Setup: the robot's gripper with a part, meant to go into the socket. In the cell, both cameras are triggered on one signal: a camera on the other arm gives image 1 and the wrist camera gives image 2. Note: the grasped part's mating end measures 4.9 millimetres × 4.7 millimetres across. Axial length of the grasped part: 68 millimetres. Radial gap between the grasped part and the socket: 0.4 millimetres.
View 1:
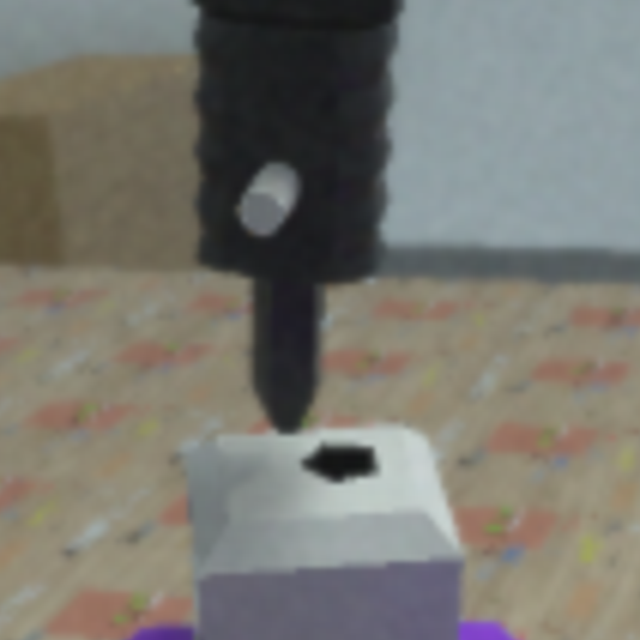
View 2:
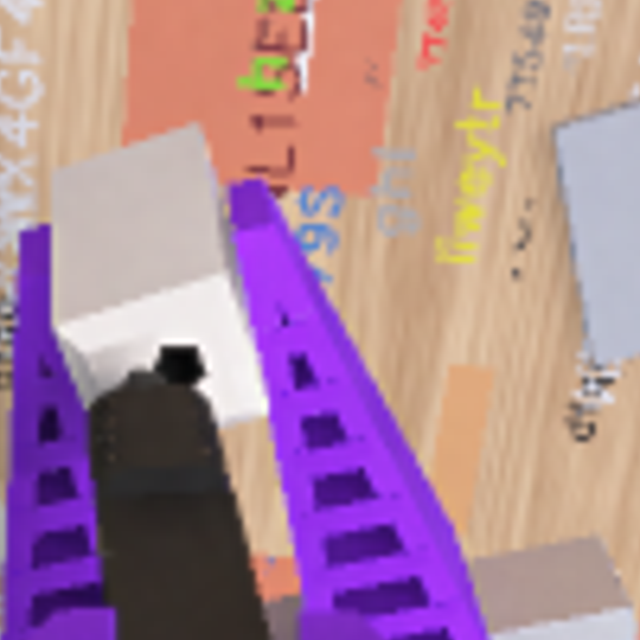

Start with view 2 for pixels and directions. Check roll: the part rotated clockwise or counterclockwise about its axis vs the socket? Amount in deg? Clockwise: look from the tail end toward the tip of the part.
Hard to tell from this view: somewhere between 24° clockwise and 10° counterclockwise. I'd look again from closer, or from another side.

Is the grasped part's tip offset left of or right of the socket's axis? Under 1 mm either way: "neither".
Left

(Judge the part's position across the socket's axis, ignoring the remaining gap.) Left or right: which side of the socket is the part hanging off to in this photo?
left

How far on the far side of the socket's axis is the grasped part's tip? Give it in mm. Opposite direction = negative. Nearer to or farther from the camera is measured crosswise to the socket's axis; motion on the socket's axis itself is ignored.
-0.7

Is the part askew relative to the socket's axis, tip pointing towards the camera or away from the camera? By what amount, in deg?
3° away

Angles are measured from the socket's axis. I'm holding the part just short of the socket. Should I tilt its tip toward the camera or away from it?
Toward the camera.

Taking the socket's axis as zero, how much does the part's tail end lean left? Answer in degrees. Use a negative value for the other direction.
-2

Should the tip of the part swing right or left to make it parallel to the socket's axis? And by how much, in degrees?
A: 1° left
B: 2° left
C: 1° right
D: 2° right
D
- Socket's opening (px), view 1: (341, 461)
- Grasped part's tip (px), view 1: (286, 428)
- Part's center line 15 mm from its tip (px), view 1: (292, 212)
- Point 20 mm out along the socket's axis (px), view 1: (341, 175)
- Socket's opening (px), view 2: (179, 368)
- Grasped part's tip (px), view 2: (140, 376)
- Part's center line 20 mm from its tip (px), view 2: (158, 473)
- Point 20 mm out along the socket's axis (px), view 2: (192, 475)
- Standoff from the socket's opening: 2.0 mm
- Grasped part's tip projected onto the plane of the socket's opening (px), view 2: (139, 366)
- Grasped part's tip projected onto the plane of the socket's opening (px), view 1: (287, 454)

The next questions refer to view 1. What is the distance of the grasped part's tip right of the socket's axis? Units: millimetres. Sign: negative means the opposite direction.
-3.8

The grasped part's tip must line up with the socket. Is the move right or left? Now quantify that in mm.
3.8 mm right
